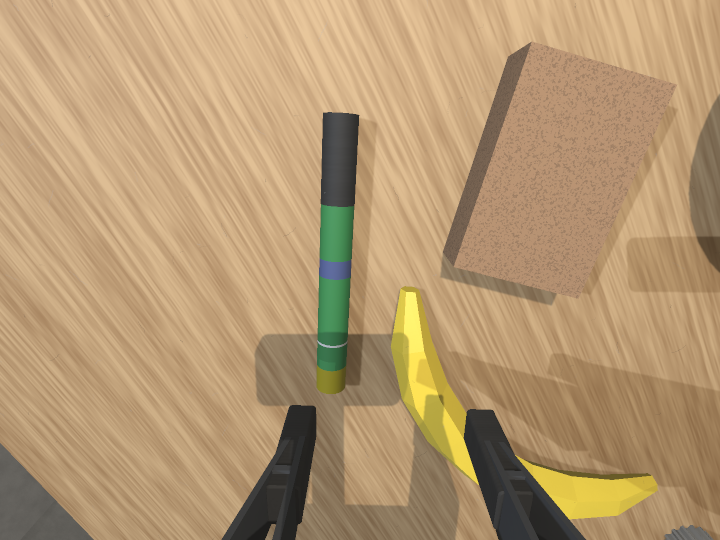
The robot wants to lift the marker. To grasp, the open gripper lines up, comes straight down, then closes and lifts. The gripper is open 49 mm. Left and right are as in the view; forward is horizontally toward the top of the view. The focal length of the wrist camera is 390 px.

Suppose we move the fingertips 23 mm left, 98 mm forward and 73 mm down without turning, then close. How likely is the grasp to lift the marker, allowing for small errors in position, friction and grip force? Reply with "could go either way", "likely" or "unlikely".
could go either way
